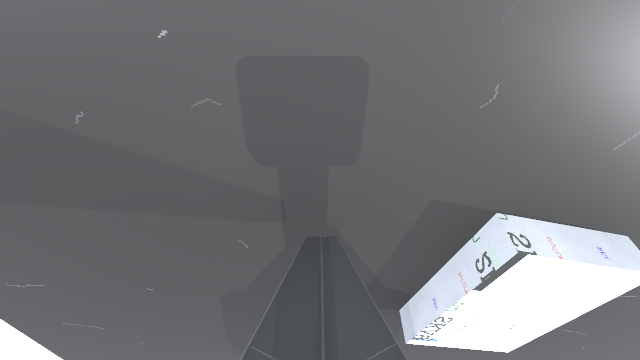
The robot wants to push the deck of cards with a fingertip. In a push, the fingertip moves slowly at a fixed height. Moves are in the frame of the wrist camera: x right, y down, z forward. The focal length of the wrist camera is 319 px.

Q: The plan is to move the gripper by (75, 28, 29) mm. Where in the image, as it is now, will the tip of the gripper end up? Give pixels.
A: (479, 292)

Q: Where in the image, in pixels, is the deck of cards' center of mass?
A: (503, 296)

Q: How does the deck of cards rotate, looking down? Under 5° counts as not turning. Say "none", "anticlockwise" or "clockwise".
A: none
